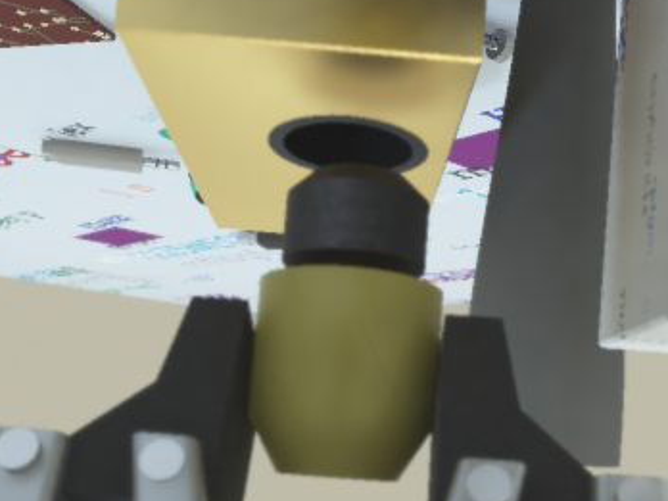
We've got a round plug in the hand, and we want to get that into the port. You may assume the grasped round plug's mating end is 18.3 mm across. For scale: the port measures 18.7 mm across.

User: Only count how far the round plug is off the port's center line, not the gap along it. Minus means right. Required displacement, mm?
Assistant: 2 mm
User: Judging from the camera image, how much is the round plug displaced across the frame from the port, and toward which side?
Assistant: 2 mm toward the right
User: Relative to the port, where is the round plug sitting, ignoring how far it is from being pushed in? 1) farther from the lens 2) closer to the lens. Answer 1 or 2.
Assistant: 2
